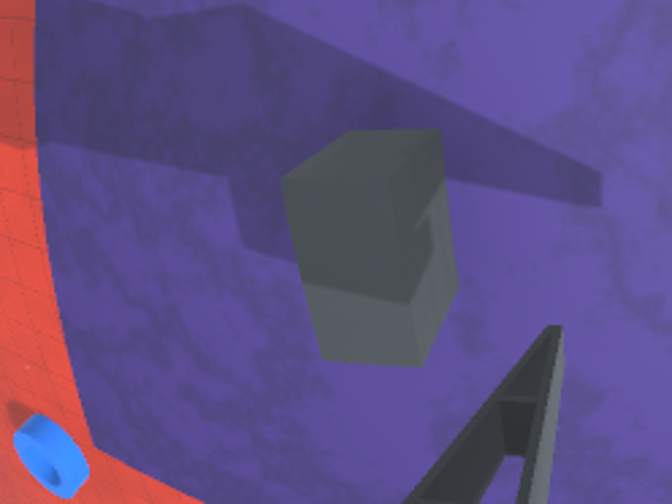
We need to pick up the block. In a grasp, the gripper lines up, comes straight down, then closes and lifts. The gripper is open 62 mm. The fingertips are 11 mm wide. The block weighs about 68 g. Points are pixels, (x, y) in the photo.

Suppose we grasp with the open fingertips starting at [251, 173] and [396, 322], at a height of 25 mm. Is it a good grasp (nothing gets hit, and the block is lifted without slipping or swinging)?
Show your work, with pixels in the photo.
Way in: a finger hits the block at [396, 357].
Answer: No.
